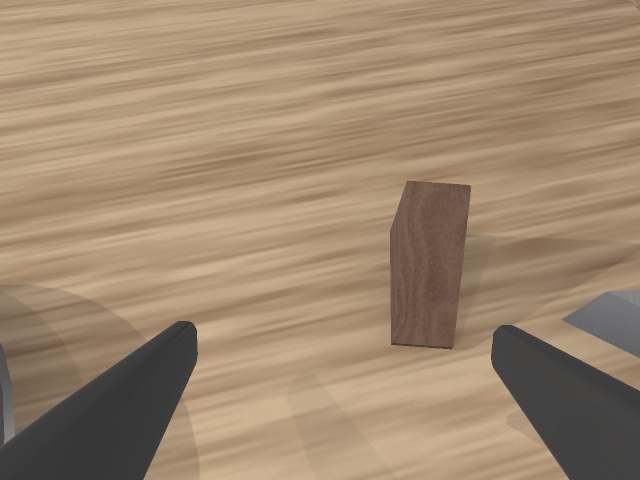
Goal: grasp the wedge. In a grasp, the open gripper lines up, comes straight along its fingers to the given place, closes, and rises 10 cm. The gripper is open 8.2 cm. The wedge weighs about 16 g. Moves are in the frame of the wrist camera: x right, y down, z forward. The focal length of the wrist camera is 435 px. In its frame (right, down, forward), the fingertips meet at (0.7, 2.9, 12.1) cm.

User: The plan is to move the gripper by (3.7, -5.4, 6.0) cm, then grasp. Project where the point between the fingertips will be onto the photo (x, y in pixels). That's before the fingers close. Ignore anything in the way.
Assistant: (426, 180)

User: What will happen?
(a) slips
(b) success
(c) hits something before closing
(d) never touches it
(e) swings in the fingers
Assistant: b

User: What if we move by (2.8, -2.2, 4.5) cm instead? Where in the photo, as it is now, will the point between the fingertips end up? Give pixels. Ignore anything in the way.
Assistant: (413, 257)

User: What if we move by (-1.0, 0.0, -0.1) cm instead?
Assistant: (310, 344)

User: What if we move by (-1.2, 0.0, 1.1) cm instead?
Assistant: (303, 335)

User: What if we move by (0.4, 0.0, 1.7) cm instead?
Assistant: (355, 331)

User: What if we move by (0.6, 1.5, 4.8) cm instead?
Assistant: (354, 352)

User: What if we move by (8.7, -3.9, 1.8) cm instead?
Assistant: (613, 209)

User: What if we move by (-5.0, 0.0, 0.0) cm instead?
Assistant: (165, 344)

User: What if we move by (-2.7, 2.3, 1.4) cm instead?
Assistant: (255, 406)
